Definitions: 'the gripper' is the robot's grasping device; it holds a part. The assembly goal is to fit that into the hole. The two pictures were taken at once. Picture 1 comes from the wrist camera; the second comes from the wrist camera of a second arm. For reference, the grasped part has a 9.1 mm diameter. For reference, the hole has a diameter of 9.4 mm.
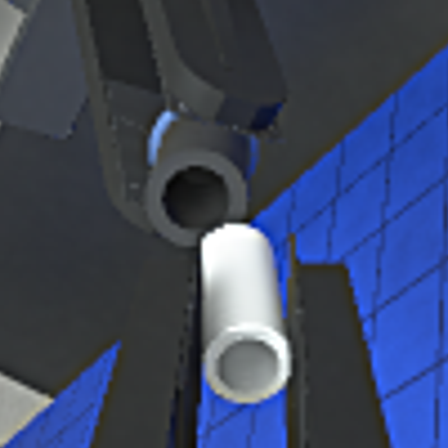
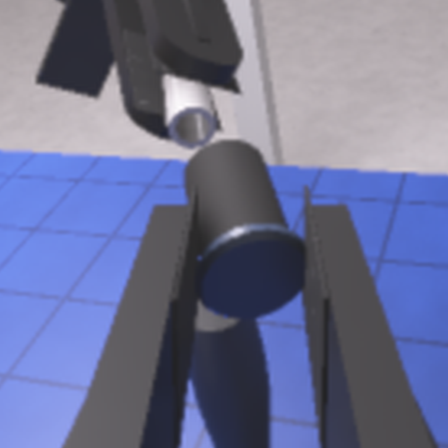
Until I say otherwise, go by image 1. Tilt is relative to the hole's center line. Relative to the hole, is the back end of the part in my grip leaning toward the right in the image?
Yes

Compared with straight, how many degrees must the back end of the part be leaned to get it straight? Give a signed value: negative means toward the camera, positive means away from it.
-6°

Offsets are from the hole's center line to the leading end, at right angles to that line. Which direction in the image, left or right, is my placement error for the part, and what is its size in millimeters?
Right, 5.8 mm

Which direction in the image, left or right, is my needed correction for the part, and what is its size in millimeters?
Left, 5.8 mm
